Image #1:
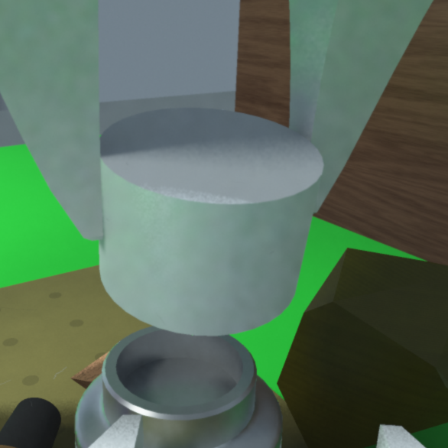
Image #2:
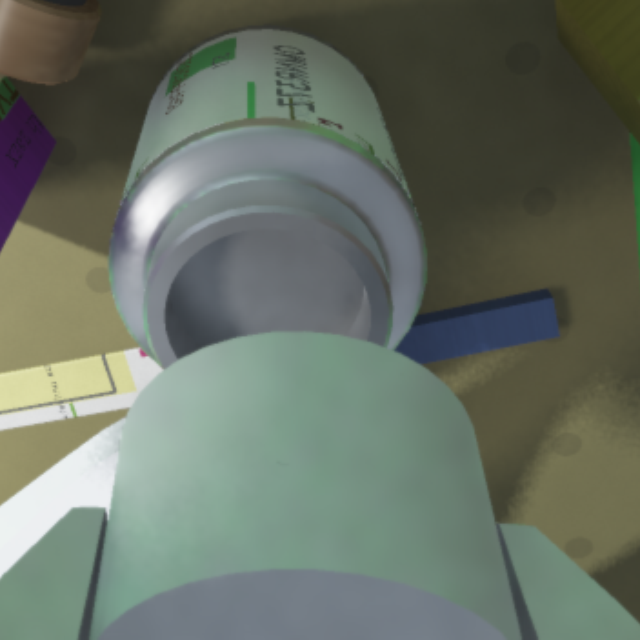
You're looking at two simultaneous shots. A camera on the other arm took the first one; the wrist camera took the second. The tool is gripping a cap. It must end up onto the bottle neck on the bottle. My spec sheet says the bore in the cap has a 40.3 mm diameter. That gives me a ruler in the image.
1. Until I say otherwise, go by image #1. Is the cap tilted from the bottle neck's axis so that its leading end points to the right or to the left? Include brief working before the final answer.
Leading end at x=198, y=267
30 mm back along its center line: x=210, y=147
If it were straight, that would be at x=202, y=138
The difference has a component of 8.3 px to the right
At about 4.85 px/mm, that's 8.3 / 4.85 = 1.7 mm
Its rear end leans asin(1.7 / 30) = 3° that way, so its leading end points to the left
Answer: left
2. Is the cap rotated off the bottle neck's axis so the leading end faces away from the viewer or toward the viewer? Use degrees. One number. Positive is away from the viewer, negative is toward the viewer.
11
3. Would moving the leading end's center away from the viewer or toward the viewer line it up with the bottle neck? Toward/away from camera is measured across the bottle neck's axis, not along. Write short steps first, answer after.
Image #1: leading end at x=198, y=267, bottle neck at x=179, y=363
Image #2: leading end at x=295, y=457, bottle neck at x=266, y=320
Let g be the gap along the axis, d the offset away from image #1's camera, and s the offset to the right in image #1
s ≈ 4.1 mm
In image #1 it looks 21.3 mm out along the axis: 0.81 g + 0.59 d - 0.01 s = 21.3
In image #2 it looks 17.4 mm out along the axis: 0.54 g - 0.78 d + 0.31 s = 17.4
Solving: g = 27.5 mm, d = -1.6 mm
Answer: away
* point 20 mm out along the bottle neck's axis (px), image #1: x=180, y=292
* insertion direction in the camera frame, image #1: [-0.02, 0.94, 0.35]
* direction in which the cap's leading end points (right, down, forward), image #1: [-0.08, 0.85, 0.51]
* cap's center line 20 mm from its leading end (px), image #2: x=300, y=606
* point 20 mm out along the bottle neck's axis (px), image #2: x=268, y=401
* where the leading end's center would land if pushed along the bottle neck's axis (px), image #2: x=288, y=336
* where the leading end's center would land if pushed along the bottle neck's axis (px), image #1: x=196, y=367
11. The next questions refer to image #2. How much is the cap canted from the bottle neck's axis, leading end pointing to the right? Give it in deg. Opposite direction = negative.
1
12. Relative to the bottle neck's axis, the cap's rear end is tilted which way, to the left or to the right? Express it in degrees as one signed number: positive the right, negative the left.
-1
